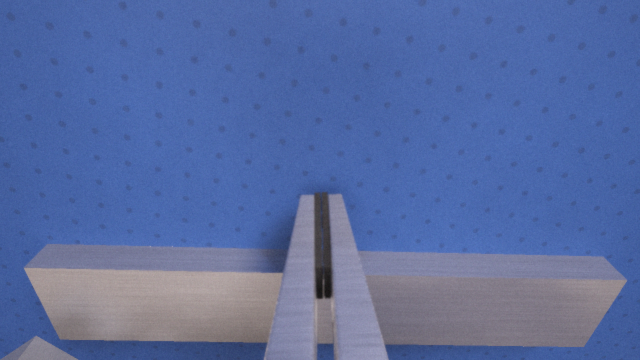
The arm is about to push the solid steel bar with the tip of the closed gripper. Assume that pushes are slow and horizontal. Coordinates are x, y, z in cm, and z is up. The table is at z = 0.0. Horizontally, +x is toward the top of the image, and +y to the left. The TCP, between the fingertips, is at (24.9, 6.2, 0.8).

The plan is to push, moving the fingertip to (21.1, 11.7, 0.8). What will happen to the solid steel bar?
It slides, and turns counterclockwise by about 10° (seen from above).
